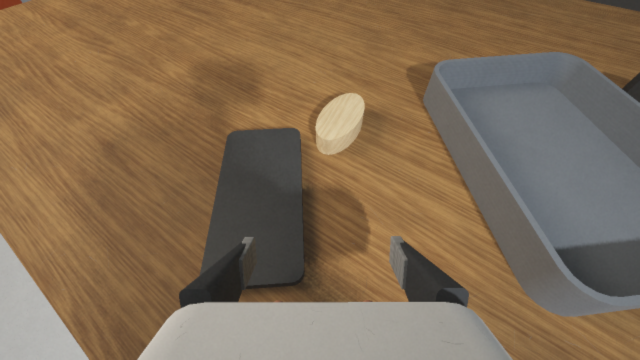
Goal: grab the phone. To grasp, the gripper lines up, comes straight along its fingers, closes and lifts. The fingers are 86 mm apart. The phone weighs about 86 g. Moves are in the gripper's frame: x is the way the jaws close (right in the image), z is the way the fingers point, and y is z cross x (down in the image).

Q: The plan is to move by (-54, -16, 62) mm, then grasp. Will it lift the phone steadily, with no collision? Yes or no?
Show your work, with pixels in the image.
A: Open fingertips: (210, 196) and (310, 195)
Their height above the table: 9 mm
Way in: clear.
The fingers overlap it by 10 mm from their tips.
Width at the pads: 74 mm
Once gripped, the pads press on it about 5° from head-on.
Weight: about 86 g
Center of mass: (259, 194)
The pads can hold that.
Answer: Yes

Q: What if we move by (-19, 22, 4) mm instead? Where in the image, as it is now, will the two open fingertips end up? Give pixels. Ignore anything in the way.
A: (232, 275) and (358, 274)
